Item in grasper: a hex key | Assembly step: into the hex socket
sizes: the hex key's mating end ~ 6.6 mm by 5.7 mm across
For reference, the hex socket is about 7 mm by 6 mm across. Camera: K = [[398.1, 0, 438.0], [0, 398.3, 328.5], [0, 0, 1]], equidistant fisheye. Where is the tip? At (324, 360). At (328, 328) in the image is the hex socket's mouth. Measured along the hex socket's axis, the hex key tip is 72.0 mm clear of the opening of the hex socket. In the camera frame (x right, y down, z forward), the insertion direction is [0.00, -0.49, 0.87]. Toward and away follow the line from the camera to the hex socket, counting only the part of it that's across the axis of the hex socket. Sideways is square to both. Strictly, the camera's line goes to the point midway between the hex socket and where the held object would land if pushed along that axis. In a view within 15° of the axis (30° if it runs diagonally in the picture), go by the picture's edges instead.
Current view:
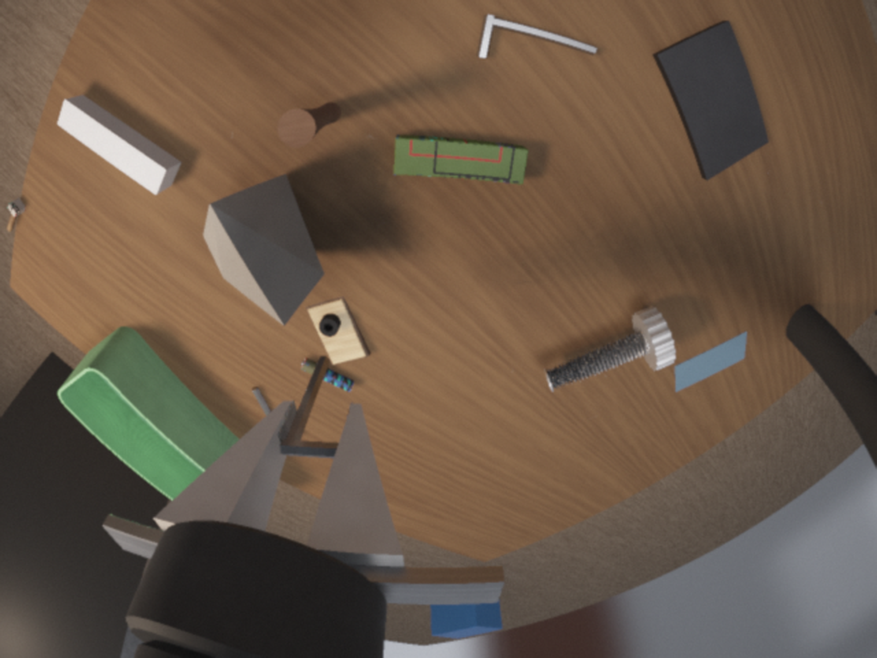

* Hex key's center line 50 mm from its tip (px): (298, 425)
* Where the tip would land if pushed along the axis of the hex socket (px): (350, 300)

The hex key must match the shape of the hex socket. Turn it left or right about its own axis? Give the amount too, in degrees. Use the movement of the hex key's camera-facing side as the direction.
Can't tell exactly from this view: somewhere between 25° left and 16° right. I'd look again from closer, or from another side.
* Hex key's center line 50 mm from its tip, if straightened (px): (298, 425)
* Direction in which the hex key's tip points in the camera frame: [-0.01, -0.49, 0.87]

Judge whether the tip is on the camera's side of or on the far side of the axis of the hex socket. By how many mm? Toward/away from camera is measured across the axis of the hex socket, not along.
Camera's side, 27 mm

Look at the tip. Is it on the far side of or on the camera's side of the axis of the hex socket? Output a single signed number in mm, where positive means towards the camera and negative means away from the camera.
+27

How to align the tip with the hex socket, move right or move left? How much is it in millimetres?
Left, 6 mm

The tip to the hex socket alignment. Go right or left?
Left

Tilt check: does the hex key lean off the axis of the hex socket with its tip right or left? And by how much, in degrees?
0°

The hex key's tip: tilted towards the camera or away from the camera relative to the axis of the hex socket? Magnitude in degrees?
0°
